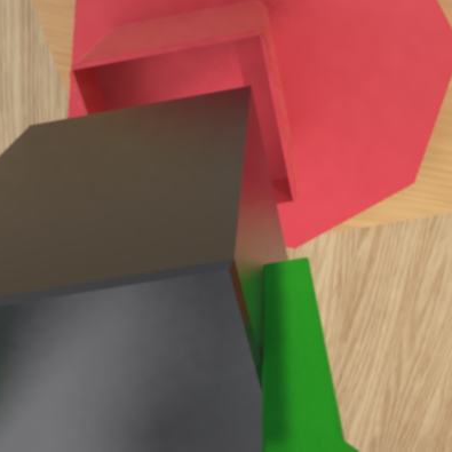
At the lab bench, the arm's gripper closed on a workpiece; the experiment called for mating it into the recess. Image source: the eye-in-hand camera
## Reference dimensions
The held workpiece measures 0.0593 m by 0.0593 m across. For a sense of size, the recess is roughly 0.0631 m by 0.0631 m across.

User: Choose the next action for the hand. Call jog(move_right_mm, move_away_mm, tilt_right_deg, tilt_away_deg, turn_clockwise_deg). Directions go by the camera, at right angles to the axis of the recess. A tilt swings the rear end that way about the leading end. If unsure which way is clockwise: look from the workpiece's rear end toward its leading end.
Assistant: jog(0.3, -0.1, 0, 0, 0)
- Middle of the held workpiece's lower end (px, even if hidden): (169, 201)
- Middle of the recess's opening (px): (189, 139)
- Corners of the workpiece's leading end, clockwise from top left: (36, 126), (248, 88), (287, 267), (102, 297)
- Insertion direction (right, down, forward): [-0.02, -0.42, 0.91]
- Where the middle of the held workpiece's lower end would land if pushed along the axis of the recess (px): (188, 139)
